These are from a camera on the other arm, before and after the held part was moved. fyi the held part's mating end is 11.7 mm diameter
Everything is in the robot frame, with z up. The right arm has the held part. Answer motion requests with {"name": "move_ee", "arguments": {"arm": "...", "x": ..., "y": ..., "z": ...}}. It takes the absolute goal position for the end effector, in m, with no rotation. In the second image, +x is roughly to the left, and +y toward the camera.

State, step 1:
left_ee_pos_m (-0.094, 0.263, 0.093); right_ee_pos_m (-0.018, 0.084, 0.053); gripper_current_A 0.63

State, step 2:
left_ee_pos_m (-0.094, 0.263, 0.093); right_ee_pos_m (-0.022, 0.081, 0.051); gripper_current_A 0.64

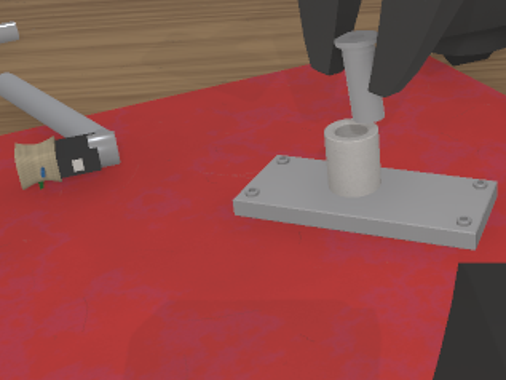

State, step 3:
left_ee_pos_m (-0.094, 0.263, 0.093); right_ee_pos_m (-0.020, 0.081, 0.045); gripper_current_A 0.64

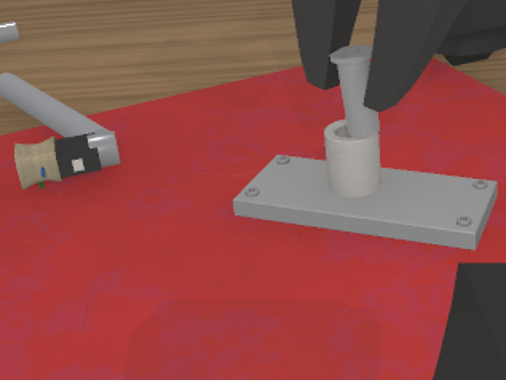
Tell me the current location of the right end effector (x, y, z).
(-0.020, 0.081, 0.045)
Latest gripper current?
0.64 A
